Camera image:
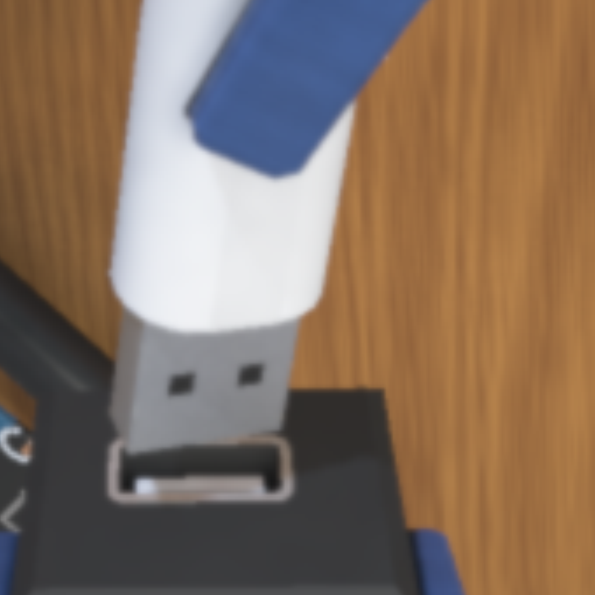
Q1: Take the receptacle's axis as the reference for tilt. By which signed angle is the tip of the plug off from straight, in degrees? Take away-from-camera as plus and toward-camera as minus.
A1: -4°

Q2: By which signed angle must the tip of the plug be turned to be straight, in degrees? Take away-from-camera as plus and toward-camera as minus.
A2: +4°

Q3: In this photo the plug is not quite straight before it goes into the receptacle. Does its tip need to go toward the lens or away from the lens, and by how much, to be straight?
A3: Away from the lens, 4°

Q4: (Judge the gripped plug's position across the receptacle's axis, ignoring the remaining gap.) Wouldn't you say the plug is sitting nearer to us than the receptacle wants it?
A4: Yes

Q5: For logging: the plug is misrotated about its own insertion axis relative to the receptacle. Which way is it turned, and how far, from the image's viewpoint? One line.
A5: counterclockwise 20 degrees

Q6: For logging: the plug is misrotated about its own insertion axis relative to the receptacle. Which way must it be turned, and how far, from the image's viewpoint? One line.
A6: clockwise 20 degrees

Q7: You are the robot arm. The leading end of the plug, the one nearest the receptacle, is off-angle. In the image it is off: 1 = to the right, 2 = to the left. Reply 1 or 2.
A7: 2
